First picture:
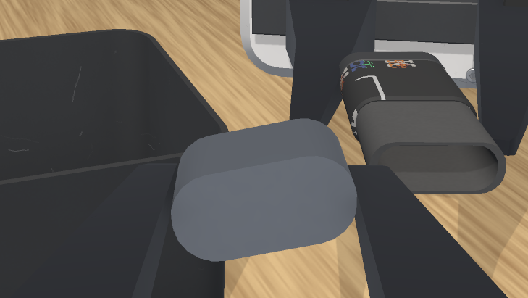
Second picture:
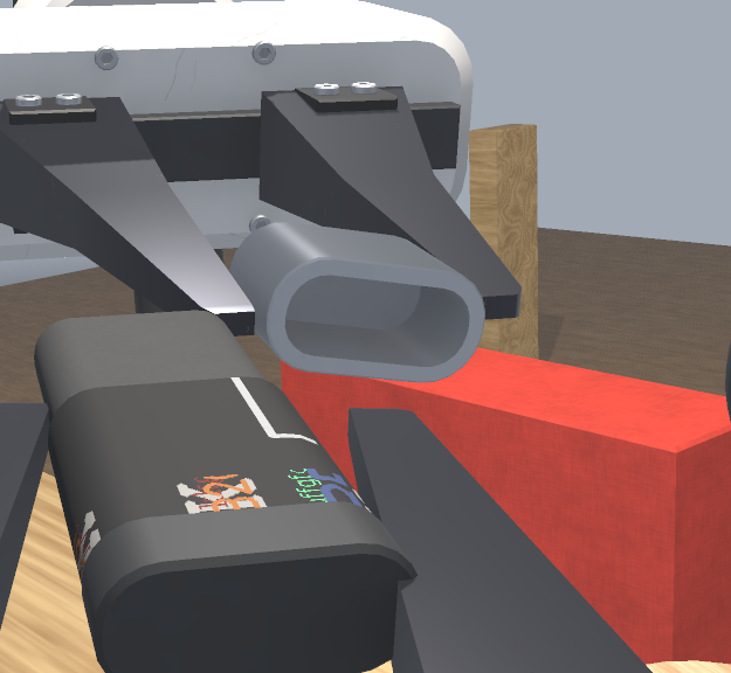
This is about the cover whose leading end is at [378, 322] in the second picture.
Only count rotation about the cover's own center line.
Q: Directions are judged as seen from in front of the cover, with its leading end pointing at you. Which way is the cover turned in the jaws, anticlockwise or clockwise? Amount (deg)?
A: Clockwise, 11 deg
